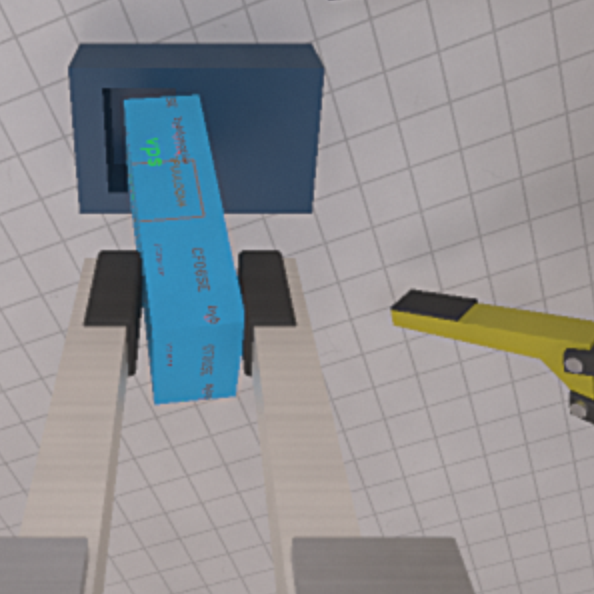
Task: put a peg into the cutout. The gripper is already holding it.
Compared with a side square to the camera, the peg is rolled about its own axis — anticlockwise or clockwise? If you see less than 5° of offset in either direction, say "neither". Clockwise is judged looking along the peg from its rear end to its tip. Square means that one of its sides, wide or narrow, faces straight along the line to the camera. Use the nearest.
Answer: clockwise
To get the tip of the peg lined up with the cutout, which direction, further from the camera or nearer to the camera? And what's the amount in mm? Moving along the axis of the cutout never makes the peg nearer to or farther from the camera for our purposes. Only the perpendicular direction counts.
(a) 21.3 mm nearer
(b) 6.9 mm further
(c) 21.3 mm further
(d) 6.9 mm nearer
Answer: b
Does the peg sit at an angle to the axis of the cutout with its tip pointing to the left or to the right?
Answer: left
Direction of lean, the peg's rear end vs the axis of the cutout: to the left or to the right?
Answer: right
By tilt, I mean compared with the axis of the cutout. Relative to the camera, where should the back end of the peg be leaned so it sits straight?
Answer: Toward the camera
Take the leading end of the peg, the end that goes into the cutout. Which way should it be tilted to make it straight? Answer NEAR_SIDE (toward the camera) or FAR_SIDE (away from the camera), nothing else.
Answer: FAR_SIDE
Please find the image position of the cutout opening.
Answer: (141, 141)
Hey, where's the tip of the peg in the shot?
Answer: (161, 142)
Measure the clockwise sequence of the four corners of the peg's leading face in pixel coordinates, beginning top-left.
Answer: (124, 99), (198, 95), (195, 180), (128, 184)
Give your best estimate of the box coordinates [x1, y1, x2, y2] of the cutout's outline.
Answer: [102, 87, 177, 192]
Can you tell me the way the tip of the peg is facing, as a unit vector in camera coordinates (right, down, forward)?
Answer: [-0.13, -0.80, 0.59]
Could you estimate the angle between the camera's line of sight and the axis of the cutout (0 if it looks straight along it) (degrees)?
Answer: 20
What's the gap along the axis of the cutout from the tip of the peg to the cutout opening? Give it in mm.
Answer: 16.8 mm
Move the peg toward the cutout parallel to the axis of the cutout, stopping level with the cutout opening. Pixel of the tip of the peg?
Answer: (163, 120)
